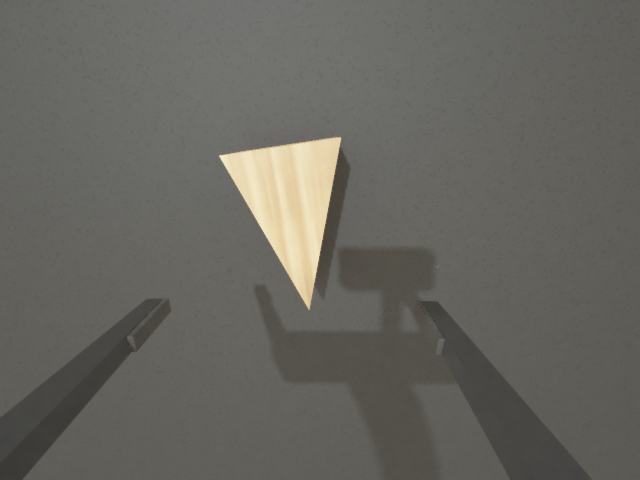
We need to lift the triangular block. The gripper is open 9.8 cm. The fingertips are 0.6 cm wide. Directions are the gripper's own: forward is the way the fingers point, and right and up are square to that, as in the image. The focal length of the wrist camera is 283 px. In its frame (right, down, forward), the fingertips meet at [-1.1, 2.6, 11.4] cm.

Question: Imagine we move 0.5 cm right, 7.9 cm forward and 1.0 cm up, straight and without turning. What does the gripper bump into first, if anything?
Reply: Nothing

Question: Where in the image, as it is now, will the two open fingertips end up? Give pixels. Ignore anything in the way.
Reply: [236, 224] and [386, 225]
